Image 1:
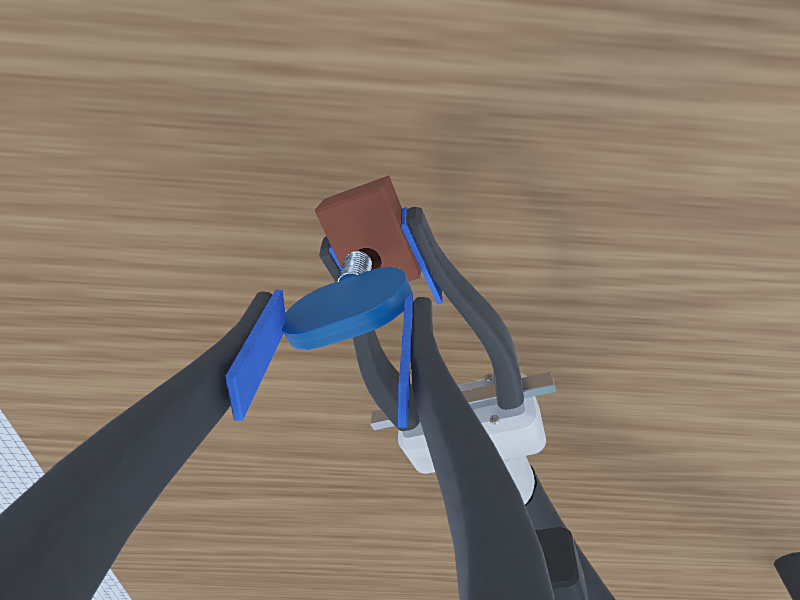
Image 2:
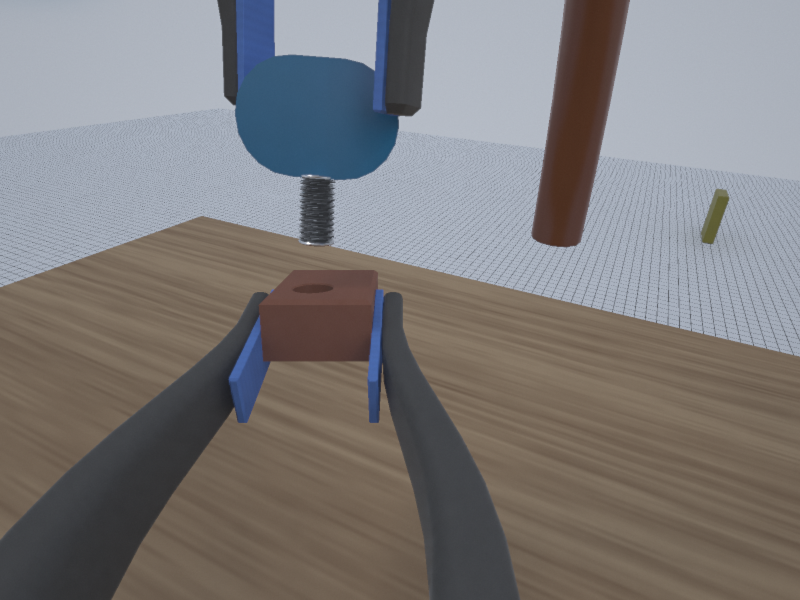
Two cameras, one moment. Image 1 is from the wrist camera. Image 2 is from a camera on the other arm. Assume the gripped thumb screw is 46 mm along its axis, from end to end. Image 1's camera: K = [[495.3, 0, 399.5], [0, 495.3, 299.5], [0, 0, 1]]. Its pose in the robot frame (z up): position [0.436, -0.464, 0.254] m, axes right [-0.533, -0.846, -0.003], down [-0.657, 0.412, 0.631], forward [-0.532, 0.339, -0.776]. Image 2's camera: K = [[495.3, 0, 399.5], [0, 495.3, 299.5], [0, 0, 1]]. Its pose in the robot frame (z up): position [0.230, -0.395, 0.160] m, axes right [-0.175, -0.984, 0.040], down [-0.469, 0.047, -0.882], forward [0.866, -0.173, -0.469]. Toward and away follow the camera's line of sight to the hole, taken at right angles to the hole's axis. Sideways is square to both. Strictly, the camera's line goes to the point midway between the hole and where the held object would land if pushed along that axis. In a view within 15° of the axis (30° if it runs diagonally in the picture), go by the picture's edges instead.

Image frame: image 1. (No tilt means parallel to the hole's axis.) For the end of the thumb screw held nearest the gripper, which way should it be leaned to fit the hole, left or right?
left

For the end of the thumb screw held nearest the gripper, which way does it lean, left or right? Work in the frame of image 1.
right

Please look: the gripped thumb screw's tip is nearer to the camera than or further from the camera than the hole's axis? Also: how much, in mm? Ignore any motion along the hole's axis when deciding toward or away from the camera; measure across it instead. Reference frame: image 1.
Nearer, 4 mm
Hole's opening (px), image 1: [367, 261]
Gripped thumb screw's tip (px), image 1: [358, 262]
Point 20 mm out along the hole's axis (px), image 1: [356, 284]
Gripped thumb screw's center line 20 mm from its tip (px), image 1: [350, 288]
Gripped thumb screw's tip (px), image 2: [316, 243]
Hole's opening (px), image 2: [313, 287]
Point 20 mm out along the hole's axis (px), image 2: [309, 213]
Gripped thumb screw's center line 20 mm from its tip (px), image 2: [318, 167]
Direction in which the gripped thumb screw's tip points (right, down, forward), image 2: [-0.07, 0.95, 0.30]
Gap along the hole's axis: 12 mm
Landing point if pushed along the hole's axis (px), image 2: [318, 284]
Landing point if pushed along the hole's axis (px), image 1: [364, 250]

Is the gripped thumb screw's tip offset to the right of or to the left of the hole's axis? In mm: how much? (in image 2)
Right, 1 mm
